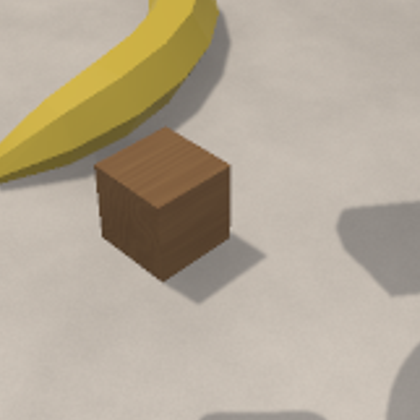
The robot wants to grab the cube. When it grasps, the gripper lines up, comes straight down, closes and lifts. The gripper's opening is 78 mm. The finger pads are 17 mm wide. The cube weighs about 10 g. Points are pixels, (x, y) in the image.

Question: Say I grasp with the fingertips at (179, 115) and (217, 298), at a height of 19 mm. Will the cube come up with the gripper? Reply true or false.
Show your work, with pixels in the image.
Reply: Way in: clear.
The fingers overlap it by 7 mm from their tips.
Width at the pads: 34 mm
Once gripped, the pads press on it about 10° from head-on.
Weight: about 10 g
Center of mass: (164, 202), 7 mm horizontally from the middle of where it's gripped
The pads can hold that.
Answer: true
